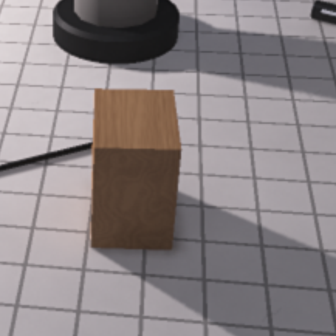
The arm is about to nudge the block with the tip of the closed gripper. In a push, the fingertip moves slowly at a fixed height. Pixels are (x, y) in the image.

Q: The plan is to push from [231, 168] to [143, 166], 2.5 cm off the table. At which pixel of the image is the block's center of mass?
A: [132, 168]

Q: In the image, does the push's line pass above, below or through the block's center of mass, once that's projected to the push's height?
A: Above it

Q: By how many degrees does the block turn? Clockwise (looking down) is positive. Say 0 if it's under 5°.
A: -41
